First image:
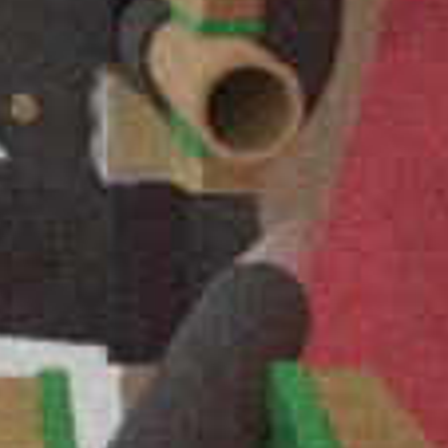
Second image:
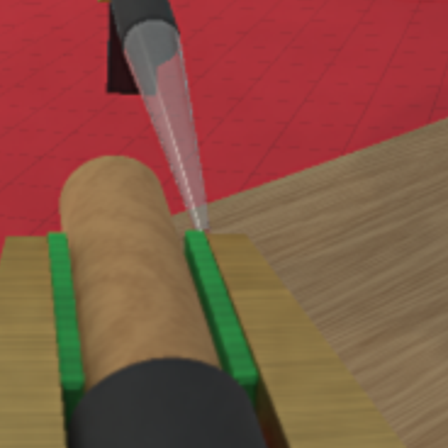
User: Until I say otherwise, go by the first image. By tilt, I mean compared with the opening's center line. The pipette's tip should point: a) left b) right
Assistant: a

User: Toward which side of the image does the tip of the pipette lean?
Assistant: Right

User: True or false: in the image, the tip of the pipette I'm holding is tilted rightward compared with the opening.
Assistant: True

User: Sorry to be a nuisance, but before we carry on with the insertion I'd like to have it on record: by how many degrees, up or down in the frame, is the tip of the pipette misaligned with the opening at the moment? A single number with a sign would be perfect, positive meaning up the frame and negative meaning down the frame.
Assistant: -2°

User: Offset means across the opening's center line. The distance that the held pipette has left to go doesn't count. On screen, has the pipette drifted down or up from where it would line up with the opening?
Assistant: Down

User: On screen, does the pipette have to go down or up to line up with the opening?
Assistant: Up

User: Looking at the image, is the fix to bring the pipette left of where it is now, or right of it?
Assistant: The fix is to bring it left.

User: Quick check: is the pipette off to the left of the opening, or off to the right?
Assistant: It's off to the right.
